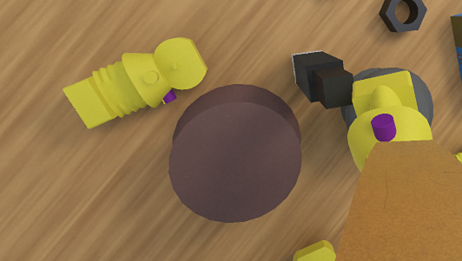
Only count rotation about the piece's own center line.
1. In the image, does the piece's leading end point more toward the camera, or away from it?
Away
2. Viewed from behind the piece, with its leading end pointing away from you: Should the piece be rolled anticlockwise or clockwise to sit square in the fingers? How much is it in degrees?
10.9 degrees clockwise
